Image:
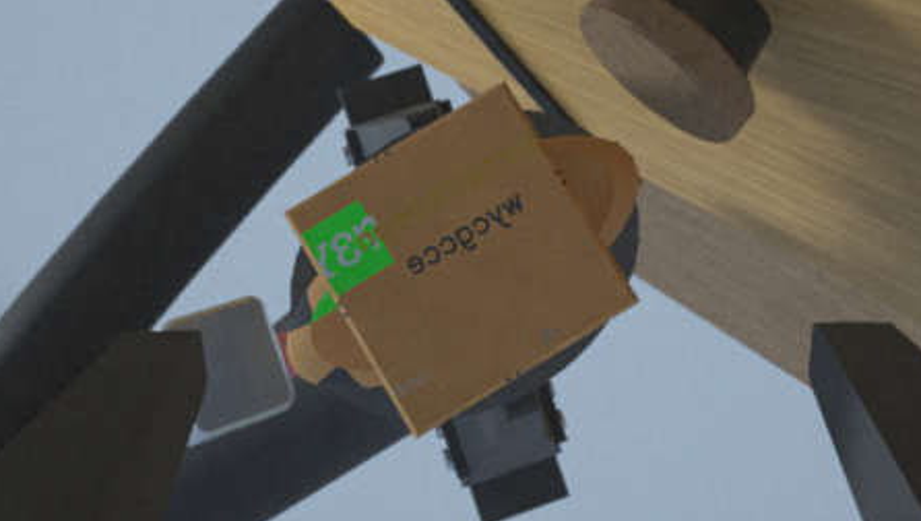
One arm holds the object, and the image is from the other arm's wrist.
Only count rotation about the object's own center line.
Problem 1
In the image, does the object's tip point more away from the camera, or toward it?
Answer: toward
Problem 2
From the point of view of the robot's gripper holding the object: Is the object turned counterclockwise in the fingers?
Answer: no
